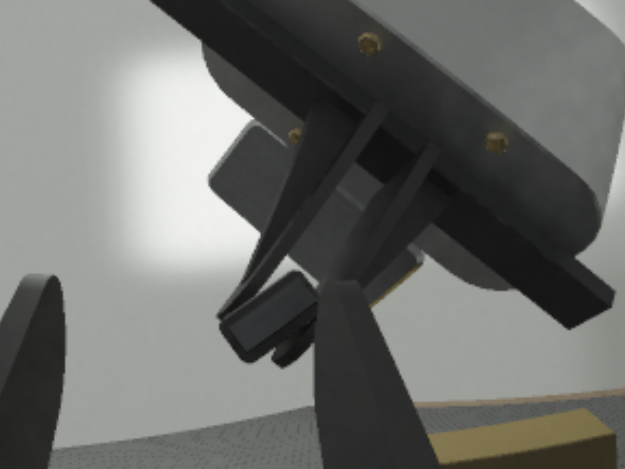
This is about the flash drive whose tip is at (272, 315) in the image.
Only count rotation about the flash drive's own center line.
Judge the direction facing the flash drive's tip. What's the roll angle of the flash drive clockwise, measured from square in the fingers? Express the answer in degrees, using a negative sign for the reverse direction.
14.8
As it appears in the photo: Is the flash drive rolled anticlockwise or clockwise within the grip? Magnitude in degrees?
14.8° clockwise
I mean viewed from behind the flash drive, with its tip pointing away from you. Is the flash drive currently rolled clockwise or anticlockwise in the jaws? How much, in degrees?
14.8° anticlockwise
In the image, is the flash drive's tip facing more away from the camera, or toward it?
Toward
